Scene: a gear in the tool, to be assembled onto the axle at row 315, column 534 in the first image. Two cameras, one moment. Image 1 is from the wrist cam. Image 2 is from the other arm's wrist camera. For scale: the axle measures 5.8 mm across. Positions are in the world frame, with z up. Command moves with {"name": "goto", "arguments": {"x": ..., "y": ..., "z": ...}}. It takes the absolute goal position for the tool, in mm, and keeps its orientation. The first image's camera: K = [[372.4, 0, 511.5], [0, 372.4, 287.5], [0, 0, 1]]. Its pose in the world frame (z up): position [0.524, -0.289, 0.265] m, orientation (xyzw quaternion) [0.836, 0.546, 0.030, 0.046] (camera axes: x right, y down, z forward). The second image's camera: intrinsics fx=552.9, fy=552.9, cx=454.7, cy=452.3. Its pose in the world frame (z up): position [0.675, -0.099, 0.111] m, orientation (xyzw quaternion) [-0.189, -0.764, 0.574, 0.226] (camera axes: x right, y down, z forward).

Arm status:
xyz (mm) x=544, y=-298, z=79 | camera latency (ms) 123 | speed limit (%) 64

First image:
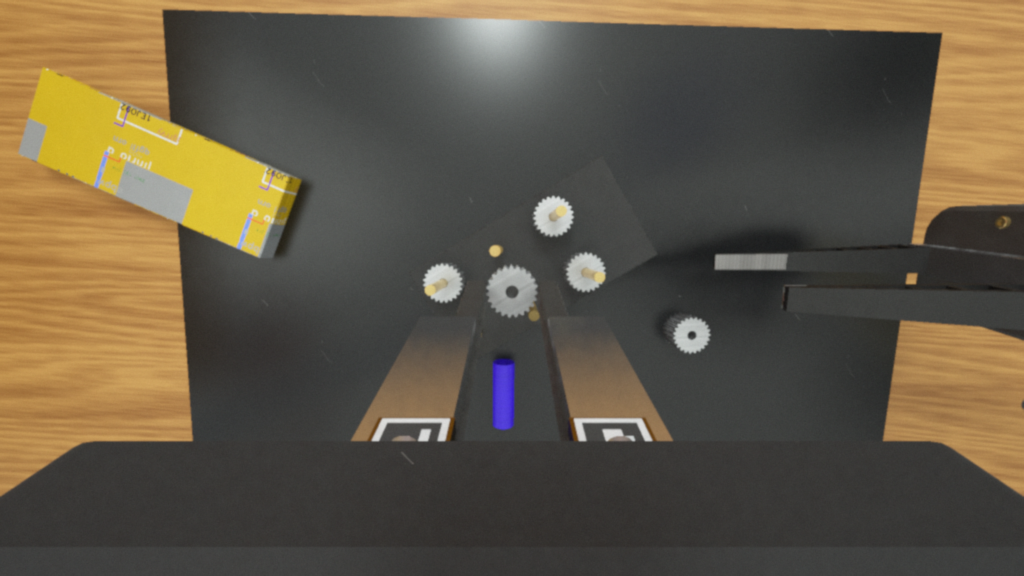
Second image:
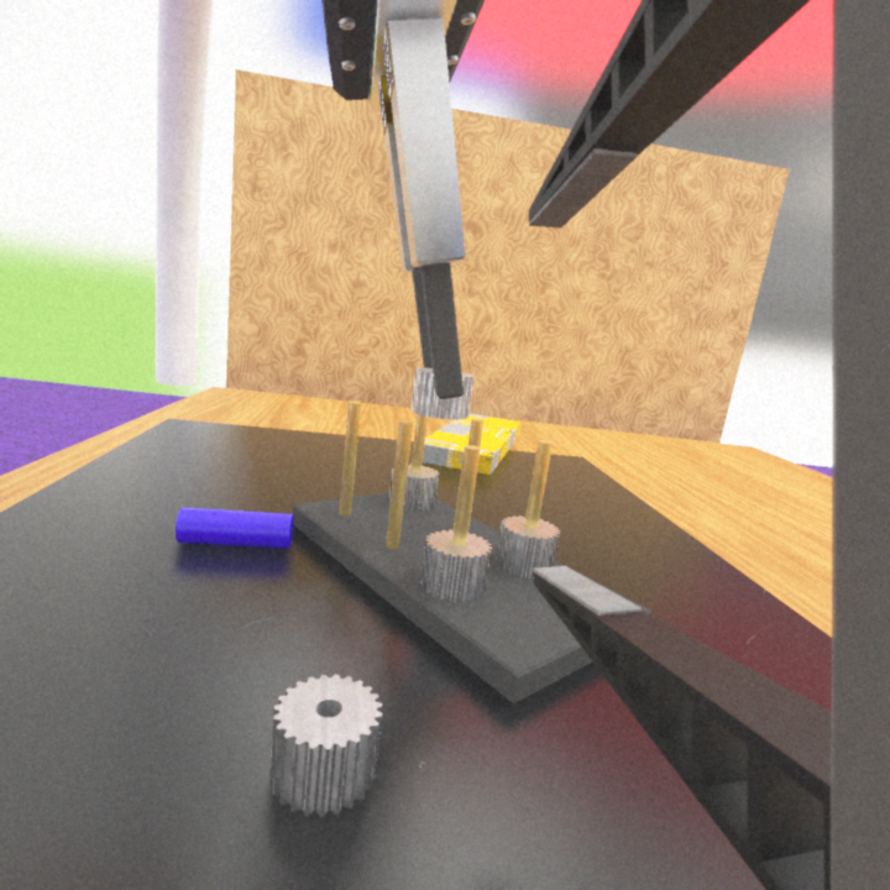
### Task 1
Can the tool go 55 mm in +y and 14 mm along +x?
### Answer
{"name": "goto", "arguments": {"x": 558, "y": -243, "z": 79}}
